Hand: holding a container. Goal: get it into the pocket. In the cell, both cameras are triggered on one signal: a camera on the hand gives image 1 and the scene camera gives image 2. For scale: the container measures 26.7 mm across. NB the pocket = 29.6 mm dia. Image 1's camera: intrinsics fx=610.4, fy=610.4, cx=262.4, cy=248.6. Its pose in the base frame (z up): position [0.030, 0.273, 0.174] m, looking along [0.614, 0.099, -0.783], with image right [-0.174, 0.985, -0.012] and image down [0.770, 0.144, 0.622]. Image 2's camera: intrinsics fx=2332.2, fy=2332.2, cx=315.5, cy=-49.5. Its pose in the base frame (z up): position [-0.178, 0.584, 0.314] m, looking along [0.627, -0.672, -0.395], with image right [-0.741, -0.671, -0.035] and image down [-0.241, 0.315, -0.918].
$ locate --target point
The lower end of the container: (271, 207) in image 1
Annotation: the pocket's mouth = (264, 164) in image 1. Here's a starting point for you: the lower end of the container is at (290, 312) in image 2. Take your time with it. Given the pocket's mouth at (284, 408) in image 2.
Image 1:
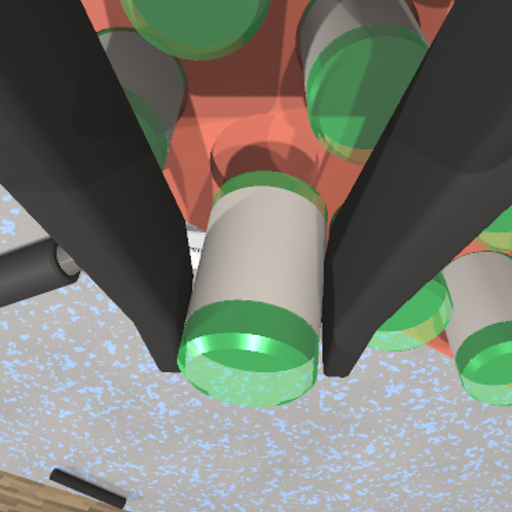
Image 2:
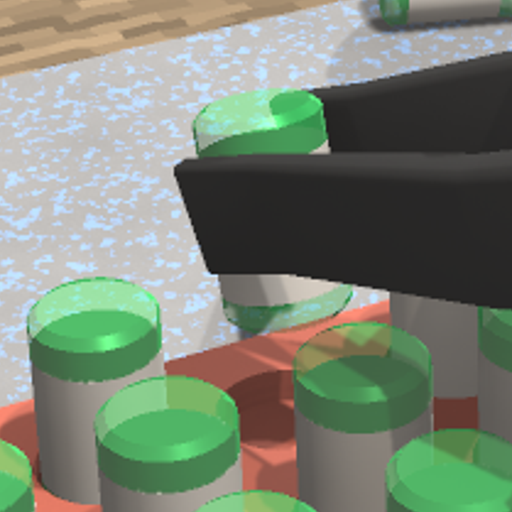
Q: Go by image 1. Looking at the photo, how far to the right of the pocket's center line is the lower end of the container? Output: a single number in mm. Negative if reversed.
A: 2
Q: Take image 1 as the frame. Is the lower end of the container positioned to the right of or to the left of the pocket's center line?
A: Right
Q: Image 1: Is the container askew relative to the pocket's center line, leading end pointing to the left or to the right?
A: Right
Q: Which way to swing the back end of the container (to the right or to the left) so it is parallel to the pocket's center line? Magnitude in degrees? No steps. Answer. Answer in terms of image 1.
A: Right, 6°
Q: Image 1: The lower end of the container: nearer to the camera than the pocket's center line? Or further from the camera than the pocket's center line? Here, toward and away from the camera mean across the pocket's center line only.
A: Nearer
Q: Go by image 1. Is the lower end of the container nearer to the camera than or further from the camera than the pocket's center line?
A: Nearer
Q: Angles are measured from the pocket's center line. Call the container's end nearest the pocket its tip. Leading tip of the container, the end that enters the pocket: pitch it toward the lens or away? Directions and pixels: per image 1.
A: Away
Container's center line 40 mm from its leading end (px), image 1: (248, 357)
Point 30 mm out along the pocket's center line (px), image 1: (262, 230)
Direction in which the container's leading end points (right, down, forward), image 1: [0.12, -0.77, 0.63]
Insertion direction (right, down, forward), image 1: [0.01, -0.62, 0.78]
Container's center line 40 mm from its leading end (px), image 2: (259, 127)
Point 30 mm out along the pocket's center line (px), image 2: (278, 287)
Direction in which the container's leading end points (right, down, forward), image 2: [0.16, 0.97, 0.20]
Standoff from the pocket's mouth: 26 mm
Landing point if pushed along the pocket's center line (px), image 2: (295, 418)
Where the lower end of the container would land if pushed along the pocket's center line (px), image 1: (271, 151)
